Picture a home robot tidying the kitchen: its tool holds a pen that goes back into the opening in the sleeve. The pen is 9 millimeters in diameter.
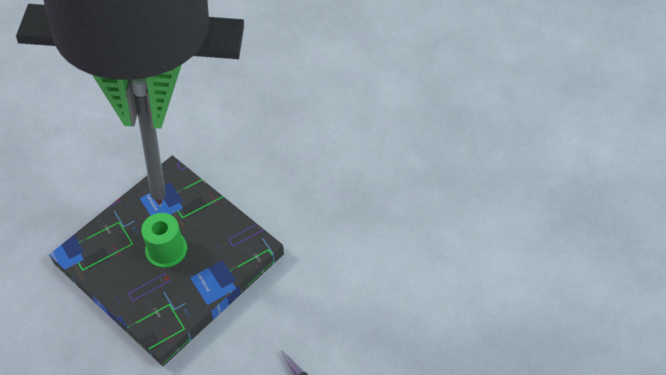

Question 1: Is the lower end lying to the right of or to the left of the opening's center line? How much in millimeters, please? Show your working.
Lower end at (160, 205), opening at (159, 228)
Gap along the axis ≈ 25.3 mm
Pushed straight in, it lands at (166, 227)
Its miss has a component of 6.5 px to the right
Scale that way ≈ 1.58 px/mm
Offset = 6.5 / 1.58 = 4.1 mm
So: right, 4.1 mm
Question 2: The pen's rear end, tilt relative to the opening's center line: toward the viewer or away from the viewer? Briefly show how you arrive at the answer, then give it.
If it were straight, the pen would be seen about 34° from end-on
It's seen about 37° from end-on
Its rear end leans 37 - 34 = 3° away from the viewer, so its lower end points toward the viewer
So: away
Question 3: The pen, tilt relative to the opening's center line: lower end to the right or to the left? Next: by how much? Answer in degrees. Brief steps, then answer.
Lower end at (160, 205)
50 mm back along its center line: (151, 154)
If it were straight, that would be at (146, 159)
The difference has a component of 6.9 px to the right
At about 1.76 px/mm, that's 6.9 / 1.76 = 3.9 mm
Its rear end leans asin(3.9 / 50) = 4° that way, so its lower end points to the left
So: left, 4°
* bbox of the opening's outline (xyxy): [151, 221, 168, 235]
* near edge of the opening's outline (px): (161, 234)
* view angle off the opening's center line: 33°
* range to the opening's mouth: 60.2 cm
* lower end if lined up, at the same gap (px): (153, 206)
